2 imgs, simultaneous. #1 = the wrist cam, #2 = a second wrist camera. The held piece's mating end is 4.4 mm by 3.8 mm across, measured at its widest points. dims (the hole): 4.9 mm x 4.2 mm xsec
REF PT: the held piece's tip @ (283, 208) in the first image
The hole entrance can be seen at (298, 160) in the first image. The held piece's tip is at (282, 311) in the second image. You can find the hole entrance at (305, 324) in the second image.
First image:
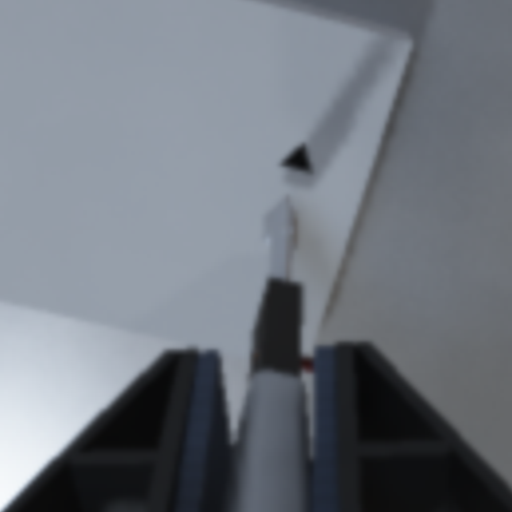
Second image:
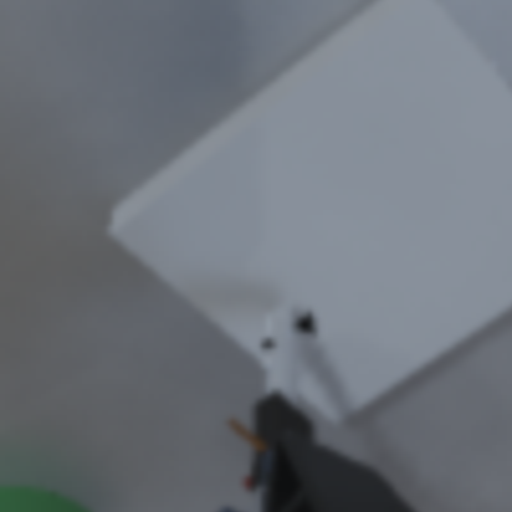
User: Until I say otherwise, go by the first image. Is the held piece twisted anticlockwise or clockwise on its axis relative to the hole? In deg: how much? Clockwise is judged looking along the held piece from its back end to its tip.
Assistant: Hard to tell from this view: probably between 12 deg clockwise and 18 deg anticlockwise. I'd look again from closer, or from another side.
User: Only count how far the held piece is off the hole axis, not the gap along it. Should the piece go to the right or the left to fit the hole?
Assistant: It should go to the right.
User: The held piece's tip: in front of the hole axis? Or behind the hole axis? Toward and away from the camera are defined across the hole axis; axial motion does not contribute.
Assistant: Behind
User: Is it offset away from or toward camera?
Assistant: Away
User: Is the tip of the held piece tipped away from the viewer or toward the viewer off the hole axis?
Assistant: Toward
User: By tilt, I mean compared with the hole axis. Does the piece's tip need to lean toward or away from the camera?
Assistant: It needs to lean away from the camera.
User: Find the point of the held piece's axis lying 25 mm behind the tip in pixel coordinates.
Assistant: (277, 316)
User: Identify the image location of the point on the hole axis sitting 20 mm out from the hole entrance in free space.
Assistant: (296, 221)
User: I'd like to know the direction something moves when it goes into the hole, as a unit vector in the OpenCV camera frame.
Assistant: [0.00, -0.57, 0.82]
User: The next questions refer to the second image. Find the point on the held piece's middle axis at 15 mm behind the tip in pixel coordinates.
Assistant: (283, 375)
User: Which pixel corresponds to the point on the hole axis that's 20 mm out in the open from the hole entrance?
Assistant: (319, 416)
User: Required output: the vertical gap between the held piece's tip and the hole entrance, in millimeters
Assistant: 3
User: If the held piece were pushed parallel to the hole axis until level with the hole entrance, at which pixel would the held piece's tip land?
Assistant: (280, 300)
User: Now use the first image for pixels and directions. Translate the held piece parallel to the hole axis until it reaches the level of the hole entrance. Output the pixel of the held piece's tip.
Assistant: (284, 200)
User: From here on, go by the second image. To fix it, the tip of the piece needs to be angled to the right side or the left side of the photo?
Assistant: It needs to be angled to the left side.
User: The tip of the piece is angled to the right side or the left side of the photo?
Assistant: It is angled to the right side.
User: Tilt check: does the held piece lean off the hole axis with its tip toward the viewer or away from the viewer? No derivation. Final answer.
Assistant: Away
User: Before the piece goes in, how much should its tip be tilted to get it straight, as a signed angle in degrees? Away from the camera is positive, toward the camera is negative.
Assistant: -4°
